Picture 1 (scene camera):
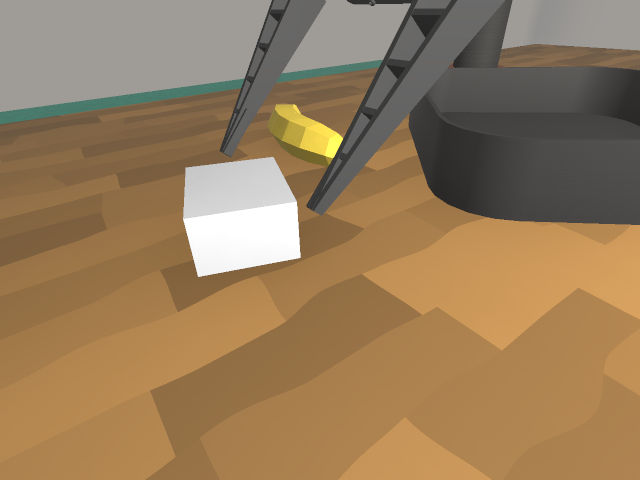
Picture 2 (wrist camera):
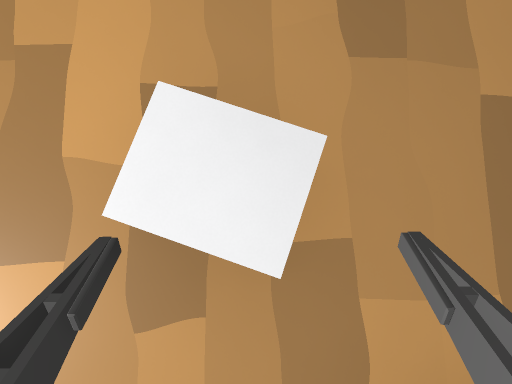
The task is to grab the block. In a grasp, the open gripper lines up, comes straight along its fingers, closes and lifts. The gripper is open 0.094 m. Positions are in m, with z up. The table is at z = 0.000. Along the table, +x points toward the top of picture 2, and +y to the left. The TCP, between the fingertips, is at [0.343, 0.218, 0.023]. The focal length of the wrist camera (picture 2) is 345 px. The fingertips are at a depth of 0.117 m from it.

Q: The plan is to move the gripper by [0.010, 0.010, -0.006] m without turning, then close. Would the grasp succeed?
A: Yes

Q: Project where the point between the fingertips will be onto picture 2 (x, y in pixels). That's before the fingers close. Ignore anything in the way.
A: [232, 212]
